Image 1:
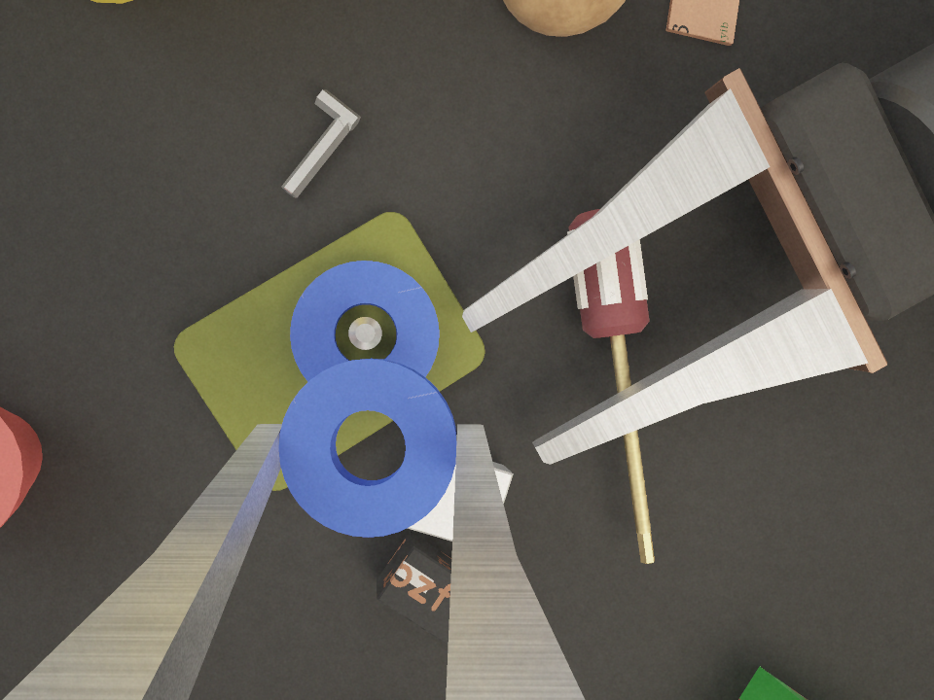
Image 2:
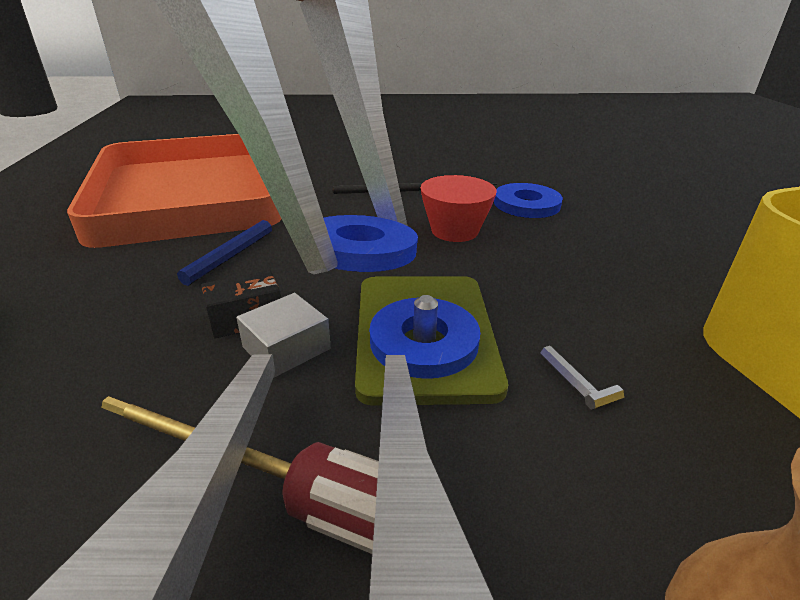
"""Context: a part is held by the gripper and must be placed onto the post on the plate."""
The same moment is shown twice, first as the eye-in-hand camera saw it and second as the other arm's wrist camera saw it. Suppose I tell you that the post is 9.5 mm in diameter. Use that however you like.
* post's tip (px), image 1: (365, 333)
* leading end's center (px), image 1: (372, 444)
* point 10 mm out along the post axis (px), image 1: (364, 332)
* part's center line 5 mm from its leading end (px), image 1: (369, 447)
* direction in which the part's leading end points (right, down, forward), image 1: [0.01, -0.01, 1.00]
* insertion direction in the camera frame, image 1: [-0.14, 0.00, 0.99]
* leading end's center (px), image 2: (359, 249)
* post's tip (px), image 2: (426, 298)
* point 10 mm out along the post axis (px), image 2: (427, 277)
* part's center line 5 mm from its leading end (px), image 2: (360, 237)
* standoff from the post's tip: 14.6 mm
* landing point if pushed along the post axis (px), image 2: (360, 280)
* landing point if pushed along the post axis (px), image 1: (372, 437)
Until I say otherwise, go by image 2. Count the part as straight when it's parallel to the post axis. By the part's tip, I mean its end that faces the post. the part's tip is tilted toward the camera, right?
yes
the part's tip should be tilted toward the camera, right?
no
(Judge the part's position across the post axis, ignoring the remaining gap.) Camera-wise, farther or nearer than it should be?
Farther
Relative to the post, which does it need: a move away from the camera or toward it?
toward
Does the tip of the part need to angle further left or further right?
Further right
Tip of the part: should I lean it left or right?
Right.
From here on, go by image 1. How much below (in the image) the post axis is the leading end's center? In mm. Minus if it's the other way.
29.6
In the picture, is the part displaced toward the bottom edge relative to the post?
Yes
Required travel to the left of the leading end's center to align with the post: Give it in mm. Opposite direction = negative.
2.0
